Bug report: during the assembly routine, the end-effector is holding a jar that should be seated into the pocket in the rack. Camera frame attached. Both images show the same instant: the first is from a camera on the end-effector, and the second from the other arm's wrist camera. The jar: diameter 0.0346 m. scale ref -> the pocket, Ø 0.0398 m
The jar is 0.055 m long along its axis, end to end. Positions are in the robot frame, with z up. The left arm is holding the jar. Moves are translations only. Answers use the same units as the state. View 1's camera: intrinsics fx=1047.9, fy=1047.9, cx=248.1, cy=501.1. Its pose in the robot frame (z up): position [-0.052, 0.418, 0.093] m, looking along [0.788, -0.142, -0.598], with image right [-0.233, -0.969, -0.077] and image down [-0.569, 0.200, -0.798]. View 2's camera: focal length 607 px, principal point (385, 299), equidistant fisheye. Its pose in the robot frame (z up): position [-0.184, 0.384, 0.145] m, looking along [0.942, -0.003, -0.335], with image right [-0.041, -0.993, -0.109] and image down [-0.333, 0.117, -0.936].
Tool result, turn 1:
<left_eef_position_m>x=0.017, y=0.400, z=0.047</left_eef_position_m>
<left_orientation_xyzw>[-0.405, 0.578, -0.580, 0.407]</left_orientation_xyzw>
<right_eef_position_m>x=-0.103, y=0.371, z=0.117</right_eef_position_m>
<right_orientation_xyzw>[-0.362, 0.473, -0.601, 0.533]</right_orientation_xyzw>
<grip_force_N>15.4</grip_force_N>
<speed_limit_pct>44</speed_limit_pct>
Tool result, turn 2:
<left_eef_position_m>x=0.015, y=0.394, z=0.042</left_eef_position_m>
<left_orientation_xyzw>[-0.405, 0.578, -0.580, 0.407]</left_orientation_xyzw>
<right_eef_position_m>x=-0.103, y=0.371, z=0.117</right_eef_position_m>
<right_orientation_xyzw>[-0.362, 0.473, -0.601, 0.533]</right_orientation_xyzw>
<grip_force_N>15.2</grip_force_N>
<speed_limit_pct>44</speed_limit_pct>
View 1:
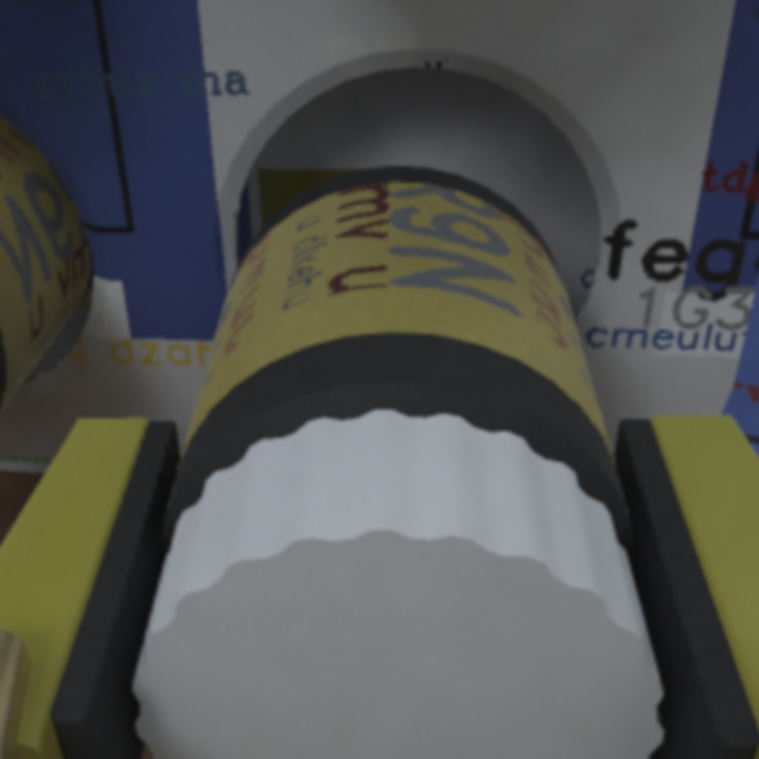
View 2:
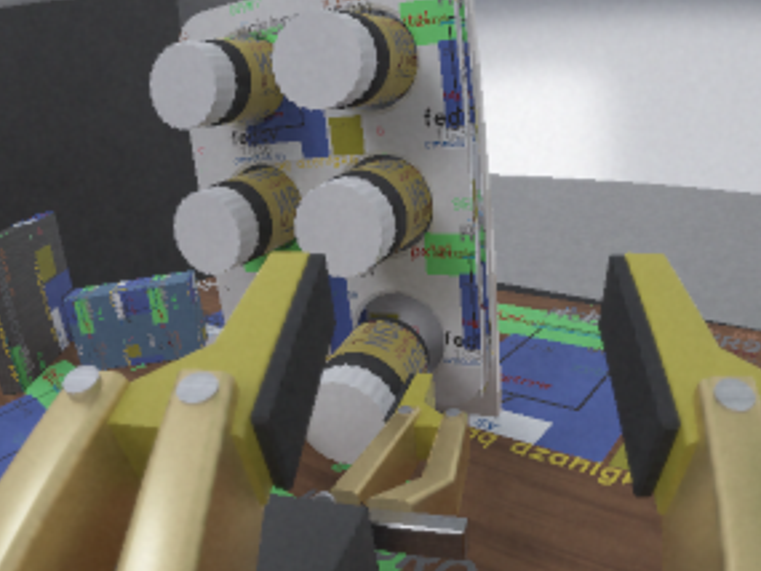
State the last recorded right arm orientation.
[-0.362, 0.473, -0.601, 0.533]
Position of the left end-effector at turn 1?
x=0.017, y=0.400, z=0.047
